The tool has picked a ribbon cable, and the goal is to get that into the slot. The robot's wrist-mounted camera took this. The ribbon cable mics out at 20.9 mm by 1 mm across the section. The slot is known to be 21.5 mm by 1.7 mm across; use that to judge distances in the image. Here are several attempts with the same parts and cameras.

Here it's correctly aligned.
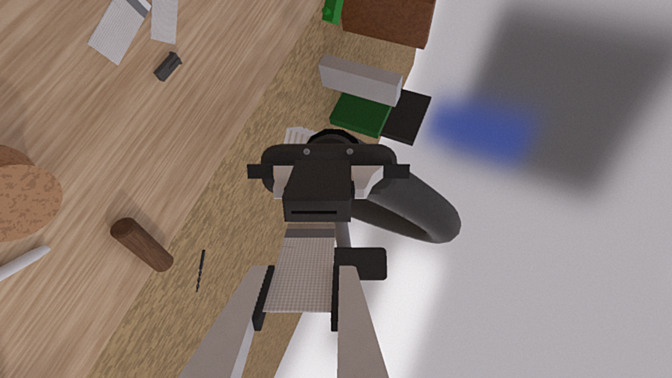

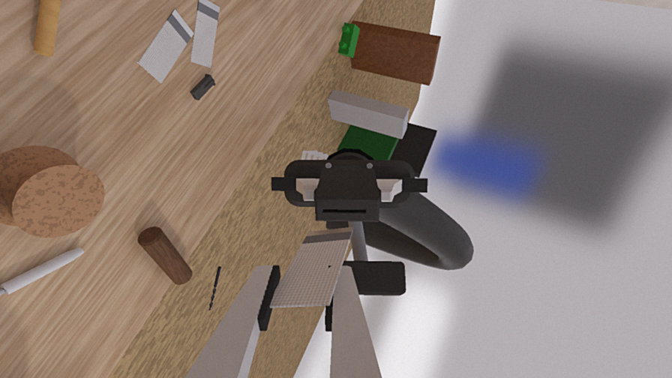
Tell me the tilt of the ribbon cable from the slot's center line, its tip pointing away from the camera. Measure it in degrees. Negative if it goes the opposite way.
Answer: -1
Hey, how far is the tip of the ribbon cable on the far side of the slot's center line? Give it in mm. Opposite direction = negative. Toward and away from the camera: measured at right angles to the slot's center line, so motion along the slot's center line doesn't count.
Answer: +1.5
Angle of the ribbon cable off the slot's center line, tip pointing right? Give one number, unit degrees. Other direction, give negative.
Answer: +9
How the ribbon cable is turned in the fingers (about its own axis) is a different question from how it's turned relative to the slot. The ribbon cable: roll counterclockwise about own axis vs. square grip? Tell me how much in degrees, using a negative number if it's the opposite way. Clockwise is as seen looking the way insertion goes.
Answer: +13
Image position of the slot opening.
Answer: (344, 211)
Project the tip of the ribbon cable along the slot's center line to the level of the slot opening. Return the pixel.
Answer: (333, 213)
